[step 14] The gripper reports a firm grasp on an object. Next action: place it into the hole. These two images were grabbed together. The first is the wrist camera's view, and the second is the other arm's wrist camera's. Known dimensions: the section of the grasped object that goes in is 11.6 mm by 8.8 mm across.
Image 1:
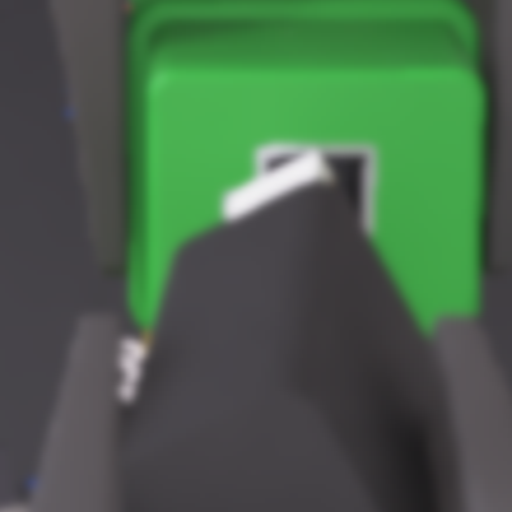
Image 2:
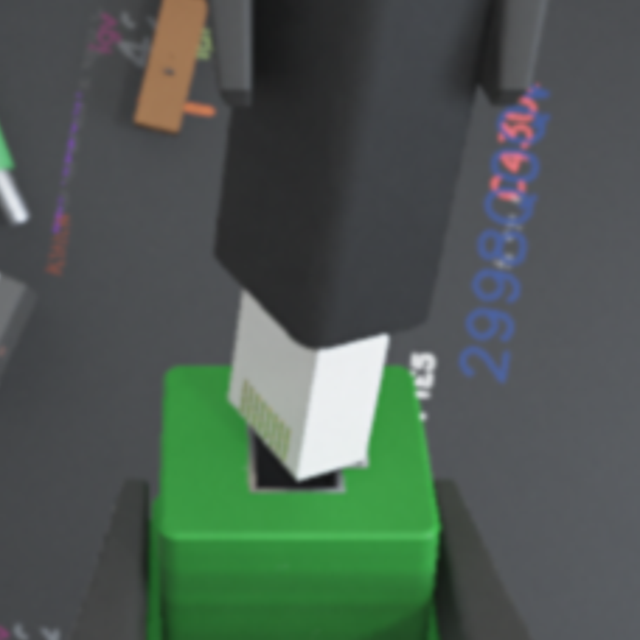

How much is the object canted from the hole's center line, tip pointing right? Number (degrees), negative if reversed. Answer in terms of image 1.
6
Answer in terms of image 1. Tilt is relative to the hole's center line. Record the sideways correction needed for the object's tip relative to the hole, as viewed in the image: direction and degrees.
Left, 6°
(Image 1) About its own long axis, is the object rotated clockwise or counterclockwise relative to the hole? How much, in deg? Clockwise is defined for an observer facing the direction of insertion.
counterclockwise, 29°
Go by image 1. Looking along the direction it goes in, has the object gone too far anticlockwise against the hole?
Yes
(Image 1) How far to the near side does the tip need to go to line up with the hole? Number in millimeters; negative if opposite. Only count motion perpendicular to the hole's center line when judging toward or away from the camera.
0.0
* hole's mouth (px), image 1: (315, 237)
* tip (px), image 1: (316, 243)
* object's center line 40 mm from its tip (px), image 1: (284, 466)
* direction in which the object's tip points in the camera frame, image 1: [0.11, -0.24, 0.96]
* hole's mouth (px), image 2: (293, 443)
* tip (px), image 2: (294, 431)
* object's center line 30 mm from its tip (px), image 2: (344, 127)
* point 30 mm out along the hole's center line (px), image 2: (304, 141)
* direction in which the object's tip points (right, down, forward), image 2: [-0.10, 0.83, 0.55]
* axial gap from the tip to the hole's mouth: 1.4 mm
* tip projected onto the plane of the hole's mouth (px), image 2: (294, 443)
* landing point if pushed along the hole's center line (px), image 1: (315, 237)
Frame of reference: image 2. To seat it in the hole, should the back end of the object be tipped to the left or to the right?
left
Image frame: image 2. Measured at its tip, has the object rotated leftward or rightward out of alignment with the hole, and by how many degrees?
Leftward, 6°
